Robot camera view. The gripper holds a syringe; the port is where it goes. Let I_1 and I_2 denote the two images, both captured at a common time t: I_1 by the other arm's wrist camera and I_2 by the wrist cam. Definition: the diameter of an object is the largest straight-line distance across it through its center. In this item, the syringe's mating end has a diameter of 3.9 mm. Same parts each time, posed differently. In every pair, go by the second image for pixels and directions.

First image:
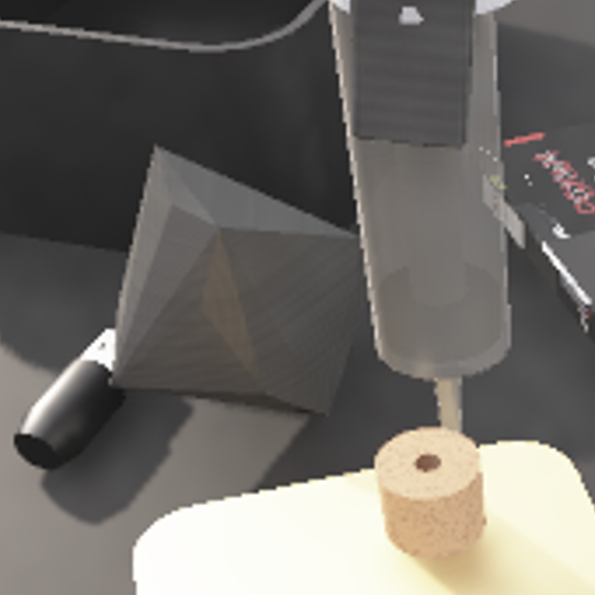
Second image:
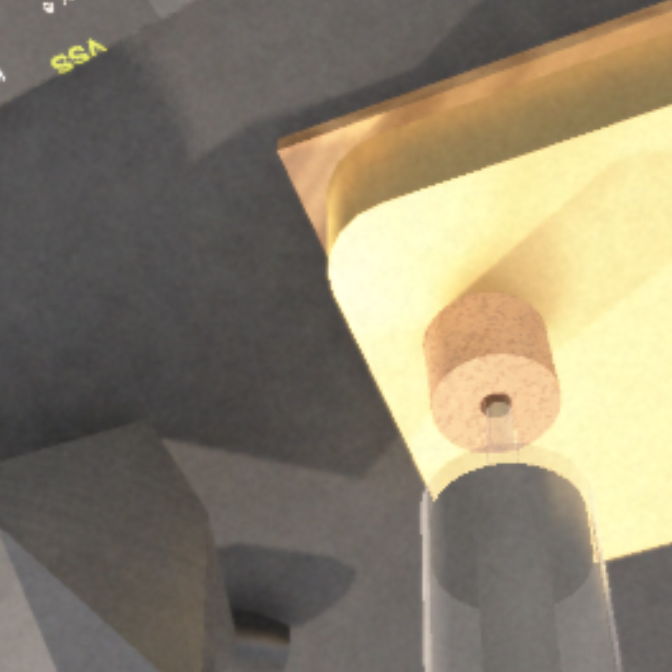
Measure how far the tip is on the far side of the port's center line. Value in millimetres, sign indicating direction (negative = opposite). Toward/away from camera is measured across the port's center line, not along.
-4
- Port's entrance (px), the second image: [496, 405]
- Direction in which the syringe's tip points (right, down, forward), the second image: [0.04, -0.61, 0.79]

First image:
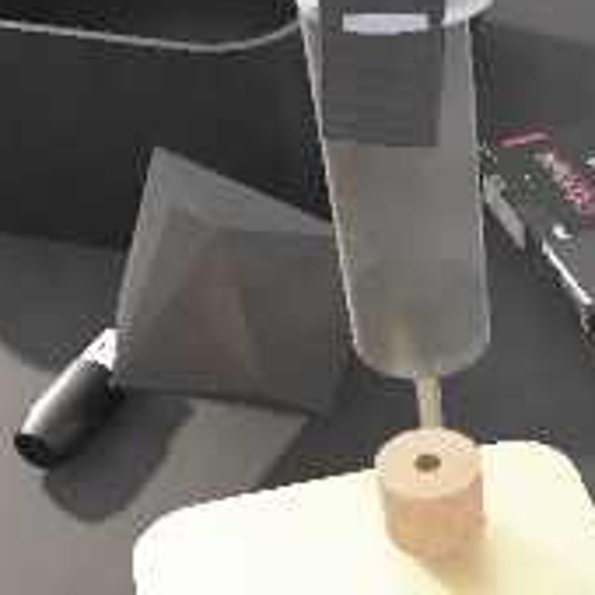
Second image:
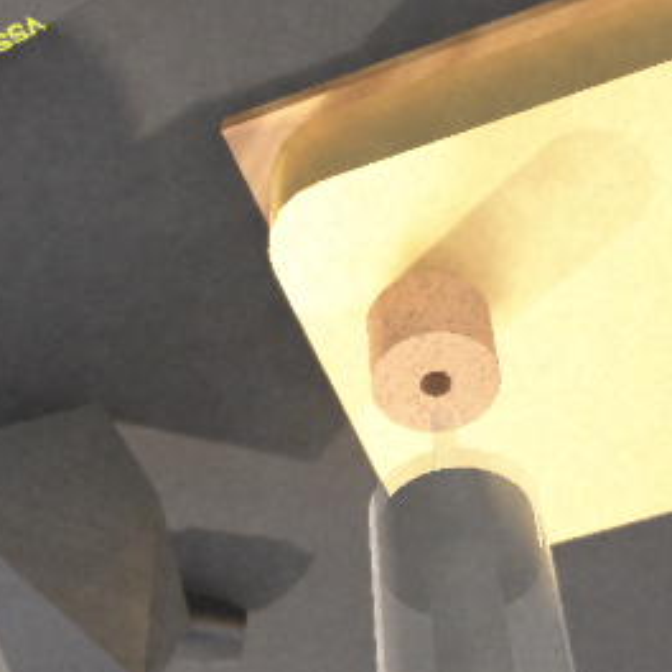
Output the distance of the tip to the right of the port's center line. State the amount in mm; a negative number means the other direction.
0
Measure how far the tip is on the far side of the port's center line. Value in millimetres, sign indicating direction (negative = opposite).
-1
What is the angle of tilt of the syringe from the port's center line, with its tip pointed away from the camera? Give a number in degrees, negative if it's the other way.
0
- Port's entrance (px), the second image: [436, 384]
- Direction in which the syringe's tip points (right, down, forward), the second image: [-0.02, -0.61, 0.79]

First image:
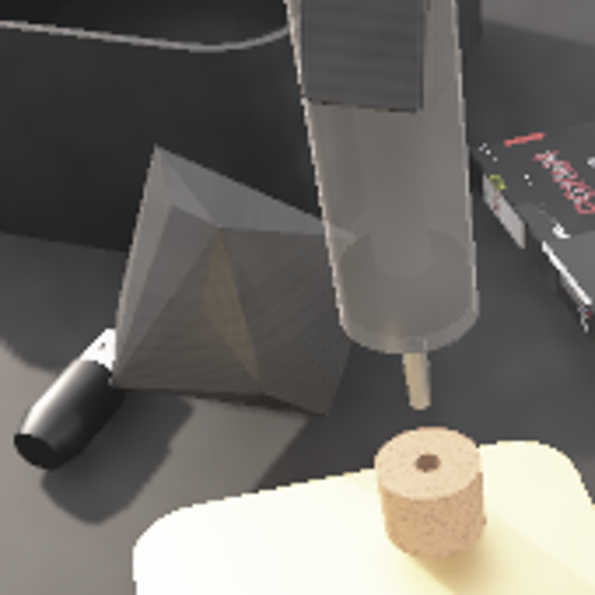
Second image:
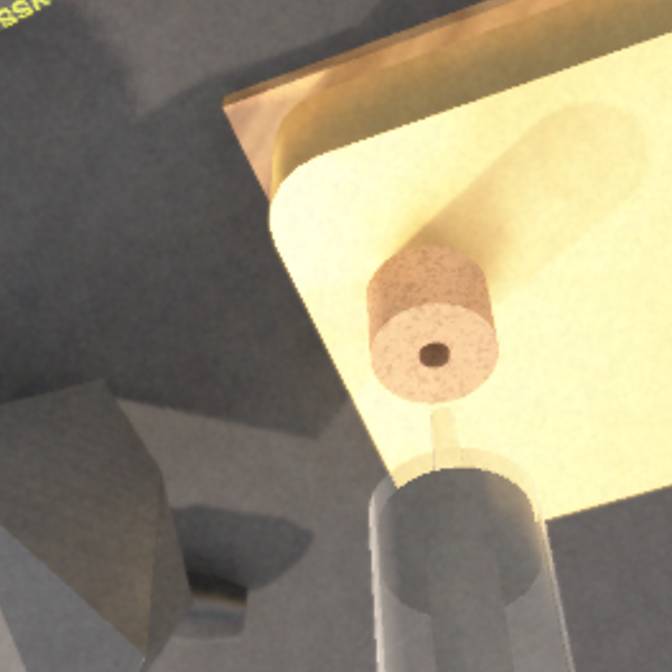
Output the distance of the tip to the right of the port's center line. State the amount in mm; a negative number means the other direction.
0
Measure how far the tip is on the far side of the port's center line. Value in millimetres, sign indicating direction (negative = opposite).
0
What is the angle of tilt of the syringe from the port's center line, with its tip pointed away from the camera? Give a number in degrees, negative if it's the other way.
0
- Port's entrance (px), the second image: [434, 355]
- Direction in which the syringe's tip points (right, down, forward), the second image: [-0.02, -0.61, 0.79]

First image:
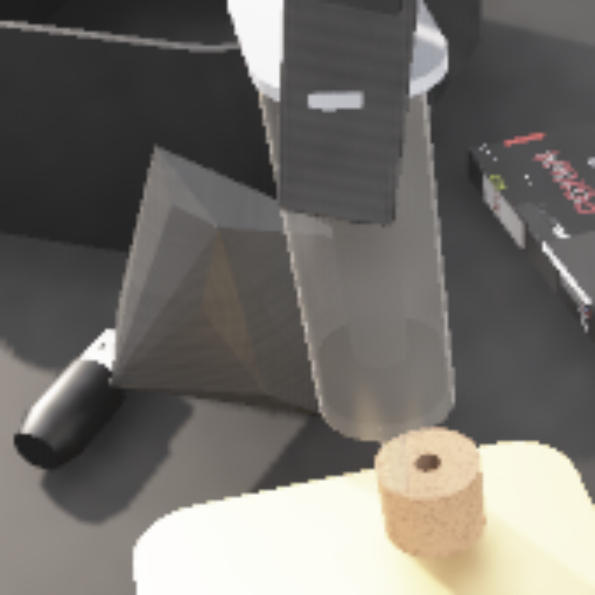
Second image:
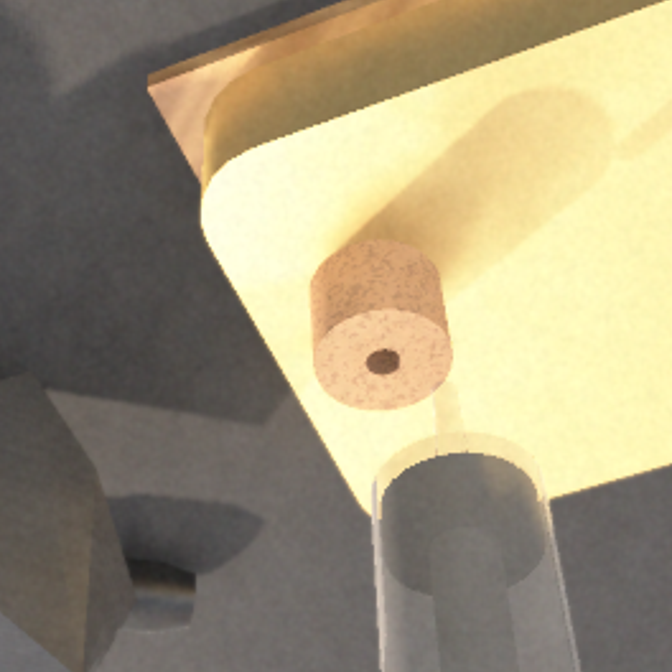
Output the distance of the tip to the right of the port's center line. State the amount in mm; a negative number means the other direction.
7
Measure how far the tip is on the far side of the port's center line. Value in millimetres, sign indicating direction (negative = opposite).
4
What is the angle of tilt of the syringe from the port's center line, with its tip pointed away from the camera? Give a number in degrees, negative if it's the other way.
0
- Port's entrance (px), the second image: [383, 362]
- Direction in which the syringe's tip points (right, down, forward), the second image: [-0.03, -0.67, 0.74]
